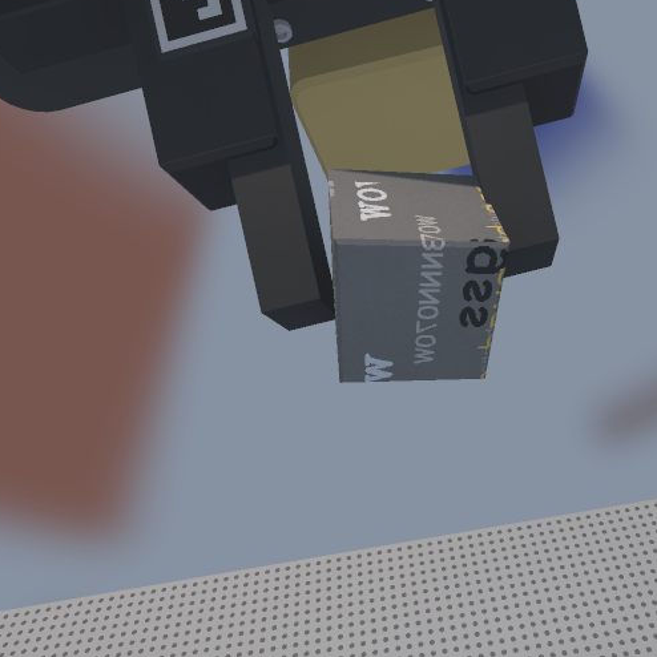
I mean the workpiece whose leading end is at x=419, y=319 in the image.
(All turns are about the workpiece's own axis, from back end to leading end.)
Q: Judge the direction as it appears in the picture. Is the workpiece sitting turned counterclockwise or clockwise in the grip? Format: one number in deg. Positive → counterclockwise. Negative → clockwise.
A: -18
